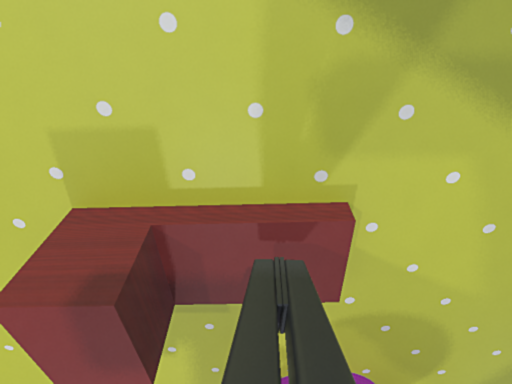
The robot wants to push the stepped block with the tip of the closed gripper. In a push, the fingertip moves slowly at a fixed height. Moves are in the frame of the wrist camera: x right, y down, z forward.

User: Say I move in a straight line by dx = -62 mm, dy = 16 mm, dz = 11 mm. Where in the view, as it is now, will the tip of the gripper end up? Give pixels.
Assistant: [117, 303]

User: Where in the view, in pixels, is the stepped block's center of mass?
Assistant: [165, 279]

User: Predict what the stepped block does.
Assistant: It slides along with almost no turn.

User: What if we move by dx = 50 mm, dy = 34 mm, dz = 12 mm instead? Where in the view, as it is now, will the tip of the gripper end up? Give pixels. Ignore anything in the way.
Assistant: [401, 347]

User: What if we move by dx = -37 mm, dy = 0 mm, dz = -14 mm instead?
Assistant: [158, 283]

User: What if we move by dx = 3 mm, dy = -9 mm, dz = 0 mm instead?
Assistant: [285, 245]
